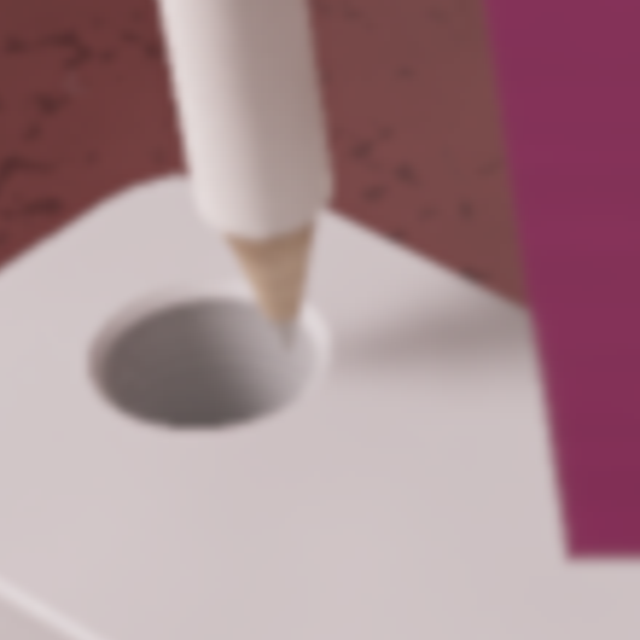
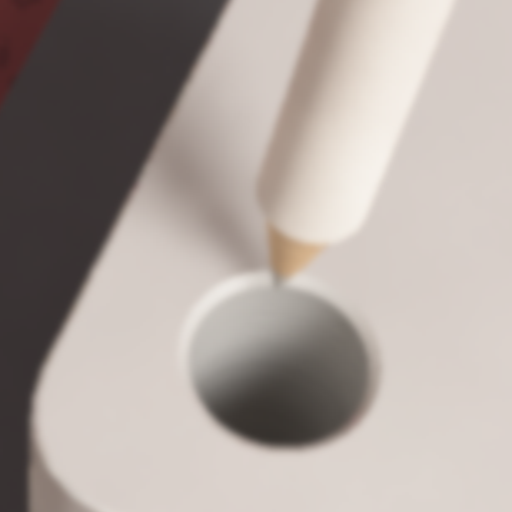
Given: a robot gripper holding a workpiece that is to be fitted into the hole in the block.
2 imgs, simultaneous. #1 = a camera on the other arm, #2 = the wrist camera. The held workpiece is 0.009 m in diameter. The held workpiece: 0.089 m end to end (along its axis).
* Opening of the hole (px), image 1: x=208, y=353
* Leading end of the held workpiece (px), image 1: x=288, y=346
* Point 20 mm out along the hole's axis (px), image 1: x=178, y=116
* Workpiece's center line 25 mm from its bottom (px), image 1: x=244, y=65
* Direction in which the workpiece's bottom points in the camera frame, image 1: [0.04, 0.66, 0.75]
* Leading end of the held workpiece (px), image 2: x=277, y=284
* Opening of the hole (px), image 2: x=279, y=359
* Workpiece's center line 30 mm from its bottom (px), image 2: x=353, y=81
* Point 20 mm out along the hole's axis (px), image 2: x=304, y=233
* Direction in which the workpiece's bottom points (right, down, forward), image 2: [-0.12, 0.62, 0.78]
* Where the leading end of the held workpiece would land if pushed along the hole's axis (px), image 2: x=275, y=294
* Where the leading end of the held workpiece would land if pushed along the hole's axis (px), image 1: x=291, y=366
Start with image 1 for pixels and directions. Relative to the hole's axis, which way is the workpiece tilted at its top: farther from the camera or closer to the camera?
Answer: Closer
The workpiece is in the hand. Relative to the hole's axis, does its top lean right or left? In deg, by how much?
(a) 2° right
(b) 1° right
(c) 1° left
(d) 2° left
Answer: d
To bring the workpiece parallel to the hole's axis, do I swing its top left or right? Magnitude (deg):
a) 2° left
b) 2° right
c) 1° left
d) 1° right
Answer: b
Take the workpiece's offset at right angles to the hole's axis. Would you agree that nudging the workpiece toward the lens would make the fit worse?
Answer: Yes
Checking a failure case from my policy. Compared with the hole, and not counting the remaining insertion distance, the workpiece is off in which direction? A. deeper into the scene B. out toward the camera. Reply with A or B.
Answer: B
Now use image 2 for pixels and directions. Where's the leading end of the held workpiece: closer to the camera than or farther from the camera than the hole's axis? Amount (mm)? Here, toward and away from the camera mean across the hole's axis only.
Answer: Farther, 5.9 mm
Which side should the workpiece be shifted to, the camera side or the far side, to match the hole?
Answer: The camera side, 5.9 mm.
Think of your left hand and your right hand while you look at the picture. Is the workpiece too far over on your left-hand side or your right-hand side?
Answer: It's too far over on the left-hand side.
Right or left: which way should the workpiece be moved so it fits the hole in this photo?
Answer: right
